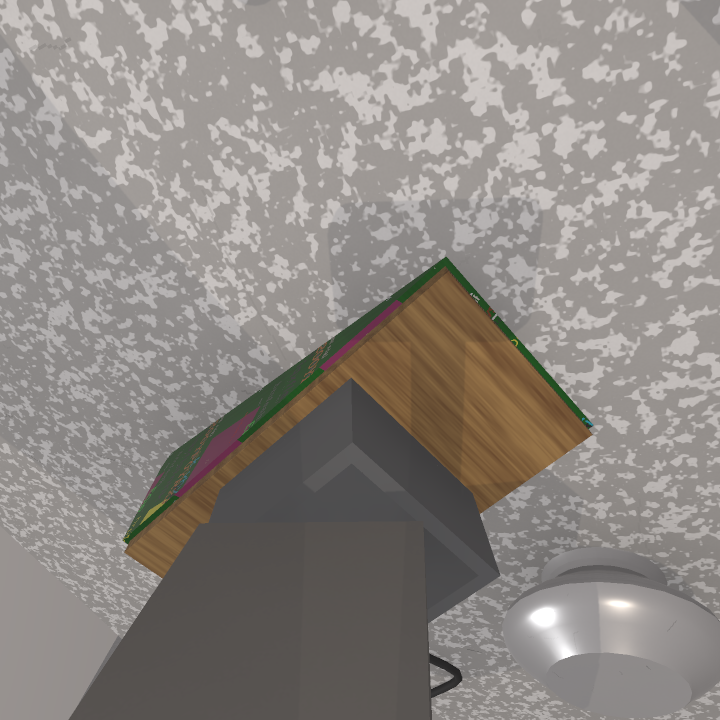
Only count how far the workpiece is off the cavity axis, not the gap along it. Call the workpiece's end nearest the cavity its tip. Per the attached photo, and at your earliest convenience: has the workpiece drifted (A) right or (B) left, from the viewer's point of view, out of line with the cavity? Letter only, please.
B
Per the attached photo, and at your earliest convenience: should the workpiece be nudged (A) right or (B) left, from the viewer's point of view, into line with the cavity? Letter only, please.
A
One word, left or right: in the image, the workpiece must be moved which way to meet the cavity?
right
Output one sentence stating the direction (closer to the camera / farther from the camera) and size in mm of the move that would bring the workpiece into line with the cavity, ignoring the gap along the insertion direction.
Move it 7 mm farther from the camera.
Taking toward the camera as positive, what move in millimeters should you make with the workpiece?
-7 mm
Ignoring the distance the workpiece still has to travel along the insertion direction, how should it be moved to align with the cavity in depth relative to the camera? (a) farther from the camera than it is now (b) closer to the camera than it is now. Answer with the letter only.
a
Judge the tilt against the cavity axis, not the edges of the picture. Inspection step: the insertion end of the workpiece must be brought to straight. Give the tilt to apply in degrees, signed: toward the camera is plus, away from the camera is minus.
8°
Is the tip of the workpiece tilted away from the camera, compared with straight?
Yes
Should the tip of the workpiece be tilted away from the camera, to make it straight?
No
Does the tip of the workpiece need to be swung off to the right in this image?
No.
